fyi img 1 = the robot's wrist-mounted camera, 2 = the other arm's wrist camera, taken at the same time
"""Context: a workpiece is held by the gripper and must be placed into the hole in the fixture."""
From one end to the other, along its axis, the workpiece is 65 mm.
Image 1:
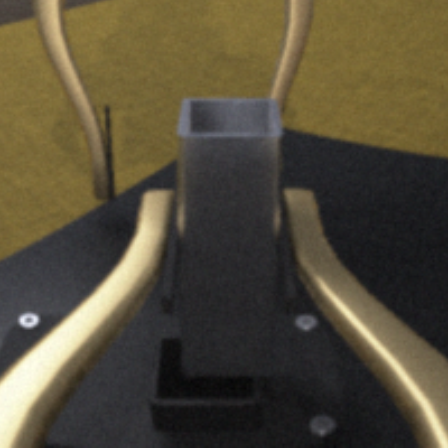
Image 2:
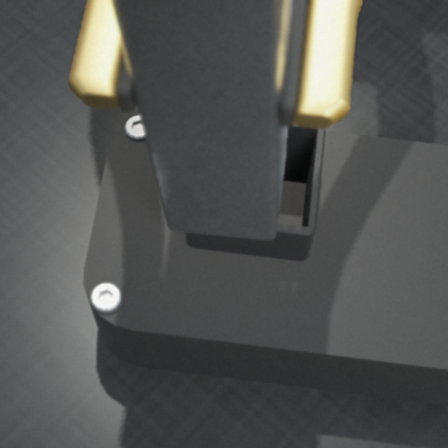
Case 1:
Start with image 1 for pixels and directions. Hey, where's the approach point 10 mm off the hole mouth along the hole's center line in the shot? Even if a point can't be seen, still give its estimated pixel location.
(202, 339)
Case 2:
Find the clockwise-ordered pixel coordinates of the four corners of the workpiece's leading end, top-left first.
(185, 323), (267, 324), (272, 376), (181, 375)
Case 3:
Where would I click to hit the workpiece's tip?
(226, 349)
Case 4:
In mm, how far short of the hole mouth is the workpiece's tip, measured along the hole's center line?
1.2 mm
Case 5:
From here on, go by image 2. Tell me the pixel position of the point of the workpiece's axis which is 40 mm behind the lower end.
(215, 45)
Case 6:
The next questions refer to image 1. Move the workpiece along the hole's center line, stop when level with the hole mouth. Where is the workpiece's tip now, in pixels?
(226, 352)
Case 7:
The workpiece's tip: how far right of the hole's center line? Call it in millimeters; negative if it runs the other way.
+5.3
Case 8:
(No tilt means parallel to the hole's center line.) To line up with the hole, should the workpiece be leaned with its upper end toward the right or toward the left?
Its upper end should be leaned toward the left.
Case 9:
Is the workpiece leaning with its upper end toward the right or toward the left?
Its upper end is leaning toward the right.
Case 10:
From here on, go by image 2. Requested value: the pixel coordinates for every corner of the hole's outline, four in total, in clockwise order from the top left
(207, 115), (318, 128), (308, 227), (192, 213)
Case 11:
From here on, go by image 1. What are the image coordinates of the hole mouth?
(205, 367)
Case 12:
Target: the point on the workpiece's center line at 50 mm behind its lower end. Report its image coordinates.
(229, 178)
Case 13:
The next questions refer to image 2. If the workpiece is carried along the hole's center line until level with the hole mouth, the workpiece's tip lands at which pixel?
(227, 190)
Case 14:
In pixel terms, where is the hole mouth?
(256, 169)
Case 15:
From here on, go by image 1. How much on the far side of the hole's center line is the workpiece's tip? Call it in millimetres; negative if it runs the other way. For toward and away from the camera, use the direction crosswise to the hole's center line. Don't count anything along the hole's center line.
+4.7
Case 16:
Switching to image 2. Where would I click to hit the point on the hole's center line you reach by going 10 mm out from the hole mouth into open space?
(260, 139)
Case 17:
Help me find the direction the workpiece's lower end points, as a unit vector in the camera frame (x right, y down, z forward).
[0.04, 0.31, 0.95]
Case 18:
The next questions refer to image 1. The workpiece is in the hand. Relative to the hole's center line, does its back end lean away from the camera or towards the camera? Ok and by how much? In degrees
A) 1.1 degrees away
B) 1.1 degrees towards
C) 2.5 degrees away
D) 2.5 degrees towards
C
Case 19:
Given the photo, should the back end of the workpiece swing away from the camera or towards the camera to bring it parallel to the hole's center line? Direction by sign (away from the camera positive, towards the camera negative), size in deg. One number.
-2.5
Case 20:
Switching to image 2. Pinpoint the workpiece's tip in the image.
(227, 186)
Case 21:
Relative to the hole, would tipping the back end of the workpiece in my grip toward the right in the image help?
Yes
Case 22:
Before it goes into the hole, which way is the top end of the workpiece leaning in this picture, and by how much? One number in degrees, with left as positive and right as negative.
3.7°
